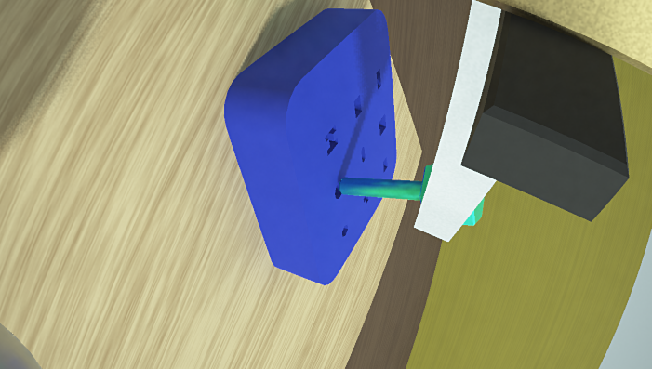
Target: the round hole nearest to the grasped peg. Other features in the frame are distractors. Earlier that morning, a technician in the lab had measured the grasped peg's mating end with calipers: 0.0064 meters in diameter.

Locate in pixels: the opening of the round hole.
(339, 189)
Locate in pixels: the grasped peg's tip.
(341, 185)
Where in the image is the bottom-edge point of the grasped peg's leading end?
(341, 191)
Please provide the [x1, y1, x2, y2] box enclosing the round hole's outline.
[335, 180, 343, 198]
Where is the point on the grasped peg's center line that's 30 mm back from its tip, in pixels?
(418, 190)
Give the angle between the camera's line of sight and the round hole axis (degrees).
67°
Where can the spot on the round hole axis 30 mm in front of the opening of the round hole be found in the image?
(415, 208)
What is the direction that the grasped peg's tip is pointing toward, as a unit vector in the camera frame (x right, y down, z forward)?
[-0.75, -0.02, 0.66]
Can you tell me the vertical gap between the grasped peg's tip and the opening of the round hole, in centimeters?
0.2 cm
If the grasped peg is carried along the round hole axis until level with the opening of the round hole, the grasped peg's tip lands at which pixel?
(338, 184)
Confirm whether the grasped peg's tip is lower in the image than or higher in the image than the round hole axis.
Higher
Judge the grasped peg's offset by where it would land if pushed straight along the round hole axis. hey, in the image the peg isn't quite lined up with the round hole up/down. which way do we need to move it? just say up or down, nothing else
down
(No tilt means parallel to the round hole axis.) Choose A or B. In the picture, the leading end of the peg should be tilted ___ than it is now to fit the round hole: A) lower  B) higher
B
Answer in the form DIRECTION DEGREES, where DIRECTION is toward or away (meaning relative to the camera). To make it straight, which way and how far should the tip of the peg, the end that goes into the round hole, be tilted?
toward 8
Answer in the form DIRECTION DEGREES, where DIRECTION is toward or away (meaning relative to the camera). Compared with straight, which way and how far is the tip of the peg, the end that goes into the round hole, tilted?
away 8
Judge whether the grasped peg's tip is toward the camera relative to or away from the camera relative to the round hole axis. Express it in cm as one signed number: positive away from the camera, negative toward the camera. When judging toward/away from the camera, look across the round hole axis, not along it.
-0.2
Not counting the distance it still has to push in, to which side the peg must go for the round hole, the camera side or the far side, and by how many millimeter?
To the far side, 2 mm.
